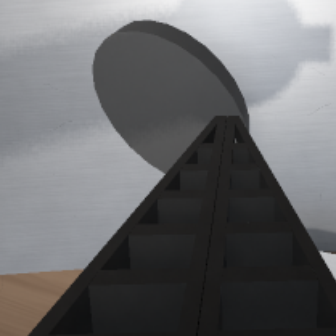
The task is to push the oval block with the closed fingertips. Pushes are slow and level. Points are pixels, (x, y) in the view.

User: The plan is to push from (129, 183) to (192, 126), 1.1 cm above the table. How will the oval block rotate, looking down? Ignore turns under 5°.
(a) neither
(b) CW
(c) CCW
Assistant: c
